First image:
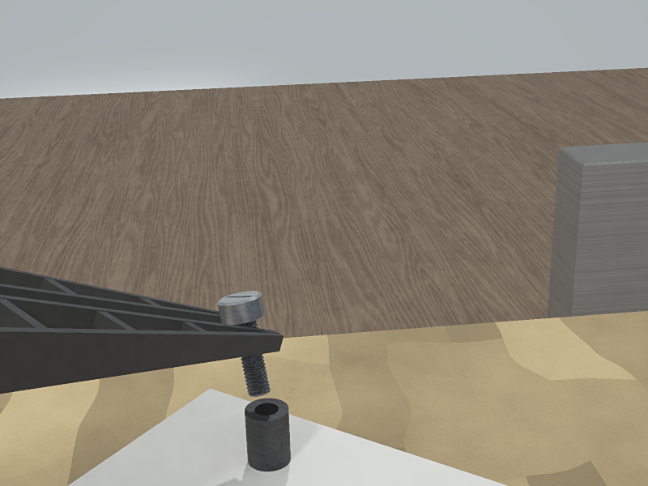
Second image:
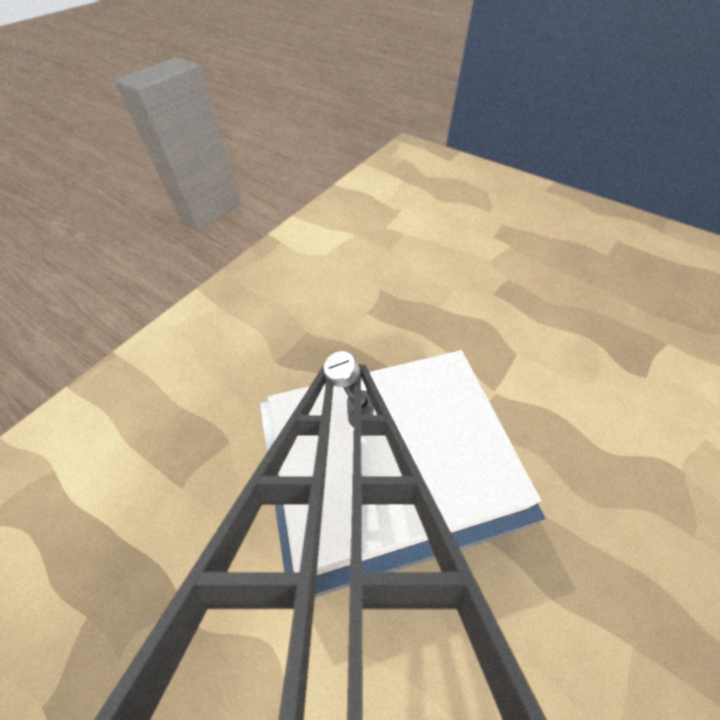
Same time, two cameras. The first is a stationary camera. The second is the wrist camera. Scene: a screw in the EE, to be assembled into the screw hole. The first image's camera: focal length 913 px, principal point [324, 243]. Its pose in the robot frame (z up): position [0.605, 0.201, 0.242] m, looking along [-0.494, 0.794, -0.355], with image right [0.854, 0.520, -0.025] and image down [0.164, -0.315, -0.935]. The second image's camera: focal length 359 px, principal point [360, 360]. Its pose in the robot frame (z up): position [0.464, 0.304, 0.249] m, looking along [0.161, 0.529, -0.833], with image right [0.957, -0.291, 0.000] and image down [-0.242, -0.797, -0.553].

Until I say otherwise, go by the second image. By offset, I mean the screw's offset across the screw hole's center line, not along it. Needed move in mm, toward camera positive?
-1.3 mm
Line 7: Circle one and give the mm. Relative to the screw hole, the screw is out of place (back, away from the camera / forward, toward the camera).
Forward, toward the camera, 1.3 mm
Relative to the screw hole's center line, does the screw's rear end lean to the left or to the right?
Left
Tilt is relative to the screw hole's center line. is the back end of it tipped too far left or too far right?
left
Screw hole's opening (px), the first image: [266, 409]
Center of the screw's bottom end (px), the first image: [259, 392]
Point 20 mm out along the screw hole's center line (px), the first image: [262, 339]
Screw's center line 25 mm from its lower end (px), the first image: [239, 299]
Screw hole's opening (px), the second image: [360, 401]
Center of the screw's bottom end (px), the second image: [358, 399]
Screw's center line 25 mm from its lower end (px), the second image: [339, 365]
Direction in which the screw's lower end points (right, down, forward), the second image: [0.25, 0.54, 0.81]
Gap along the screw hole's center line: 5.0 mm
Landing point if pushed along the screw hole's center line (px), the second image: [358, 404]
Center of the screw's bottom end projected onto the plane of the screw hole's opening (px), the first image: [260, 409]
